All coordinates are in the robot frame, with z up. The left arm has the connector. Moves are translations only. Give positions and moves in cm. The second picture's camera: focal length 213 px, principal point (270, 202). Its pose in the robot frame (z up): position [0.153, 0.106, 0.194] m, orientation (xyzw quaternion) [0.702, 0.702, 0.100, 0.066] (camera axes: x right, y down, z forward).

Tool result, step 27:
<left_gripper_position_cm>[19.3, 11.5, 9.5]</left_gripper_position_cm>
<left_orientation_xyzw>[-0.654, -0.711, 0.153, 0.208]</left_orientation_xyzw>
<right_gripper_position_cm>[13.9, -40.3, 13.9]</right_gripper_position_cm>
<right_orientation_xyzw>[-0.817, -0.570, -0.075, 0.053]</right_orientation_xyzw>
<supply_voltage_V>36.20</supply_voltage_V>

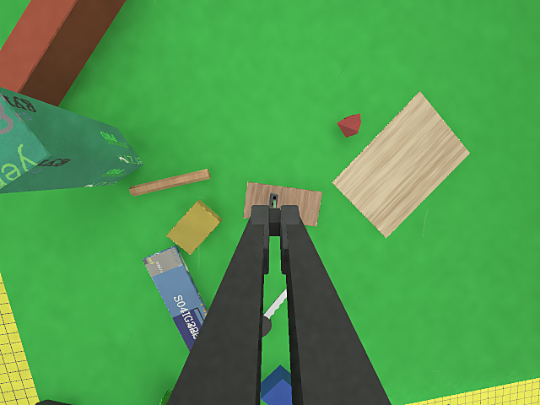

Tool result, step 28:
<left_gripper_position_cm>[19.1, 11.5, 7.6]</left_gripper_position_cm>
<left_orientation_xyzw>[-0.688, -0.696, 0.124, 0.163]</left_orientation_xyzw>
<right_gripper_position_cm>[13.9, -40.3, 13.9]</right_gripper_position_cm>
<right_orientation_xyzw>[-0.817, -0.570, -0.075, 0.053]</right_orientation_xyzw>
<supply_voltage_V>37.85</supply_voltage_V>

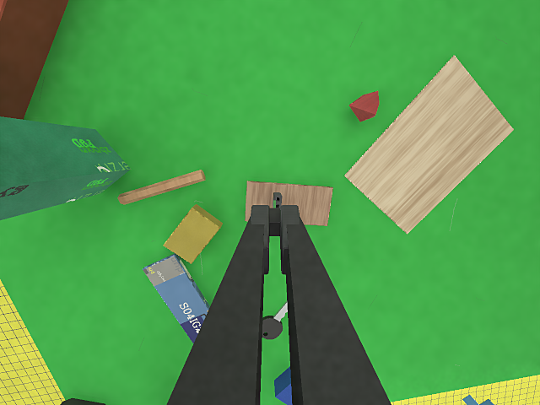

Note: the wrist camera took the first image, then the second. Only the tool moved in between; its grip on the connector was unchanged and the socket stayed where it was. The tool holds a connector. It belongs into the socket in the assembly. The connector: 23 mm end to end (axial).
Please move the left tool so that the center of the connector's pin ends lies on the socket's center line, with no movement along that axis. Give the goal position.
[19.2, 11.8, 7.6]
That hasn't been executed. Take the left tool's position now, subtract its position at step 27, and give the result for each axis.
[-0.2, 0.0, -1.9]
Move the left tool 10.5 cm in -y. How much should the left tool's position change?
[0.0, -10.5, 0.0]
